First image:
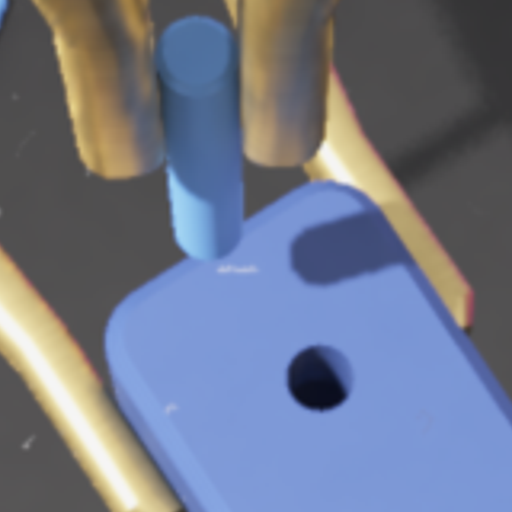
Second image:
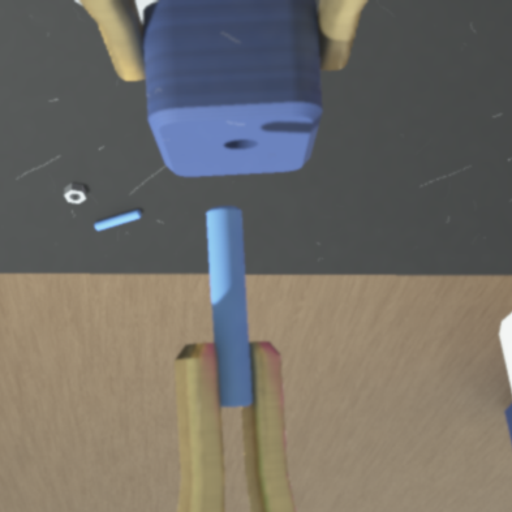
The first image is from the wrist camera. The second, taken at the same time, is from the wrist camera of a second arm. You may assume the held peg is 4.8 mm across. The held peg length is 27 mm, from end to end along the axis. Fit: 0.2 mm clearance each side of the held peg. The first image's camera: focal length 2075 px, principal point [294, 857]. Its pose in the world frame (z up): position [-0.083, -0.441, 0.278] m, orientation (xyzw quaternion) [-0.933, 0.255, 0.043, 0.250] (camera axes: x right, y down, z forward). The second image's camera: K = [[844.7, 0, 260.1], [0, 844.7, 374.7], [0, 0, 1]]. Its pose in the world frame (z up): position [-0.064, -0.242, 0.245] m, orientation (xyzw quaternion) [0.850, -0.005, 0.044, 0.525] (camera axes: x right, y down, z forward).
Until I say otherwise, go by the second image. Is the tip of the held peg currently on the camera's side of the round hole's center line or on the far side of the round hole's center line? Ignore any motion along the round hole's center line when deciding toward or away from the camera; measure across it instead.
camera's side

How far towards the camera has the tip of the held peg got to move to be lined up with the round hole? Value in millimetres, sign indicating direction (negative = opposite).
-10.2

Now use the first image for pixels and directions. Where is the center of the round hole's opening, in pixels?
[320, 378]

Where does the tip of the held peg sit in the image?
[209, 229]

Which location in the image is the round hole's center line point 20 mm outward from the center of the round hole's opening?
[327, 285]

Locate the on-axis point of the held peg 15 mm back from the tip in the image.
[203, 140]

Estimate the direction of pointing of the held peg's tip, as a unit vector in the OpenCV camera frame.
[-0.01, 0.07, 1.00]

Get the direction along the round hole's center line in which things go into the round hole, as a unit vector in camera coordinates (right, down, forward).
[-0.01, 0.07, 1.00]

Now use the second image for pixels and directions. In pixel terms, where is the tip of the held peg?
[223, 208]

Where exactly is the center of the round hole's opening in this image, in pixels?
[240, 144]

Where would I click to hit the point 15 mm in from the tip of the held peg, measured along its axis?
[230, 318]

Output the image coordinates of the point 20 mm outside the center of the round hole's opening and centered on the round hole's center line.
[248, 279]

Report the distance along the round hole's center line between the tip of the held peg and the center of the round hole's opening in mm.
11.5 mm

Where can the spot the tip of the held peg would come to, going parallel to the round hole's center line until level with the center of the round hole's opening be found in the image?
[219, 124]

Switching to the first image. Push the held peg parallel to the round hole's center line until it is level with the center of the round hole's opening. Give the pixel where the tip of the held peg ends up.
[214, 286]

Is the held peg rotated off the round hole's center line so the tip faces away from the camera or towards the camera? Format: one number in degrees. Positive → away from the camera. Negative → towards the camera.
0

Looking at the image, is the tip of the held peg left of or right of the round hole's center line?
left

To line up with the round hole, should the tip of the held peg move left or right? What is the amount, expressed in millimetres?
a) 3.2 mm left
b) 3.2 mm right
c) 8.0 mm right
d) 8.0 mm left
c
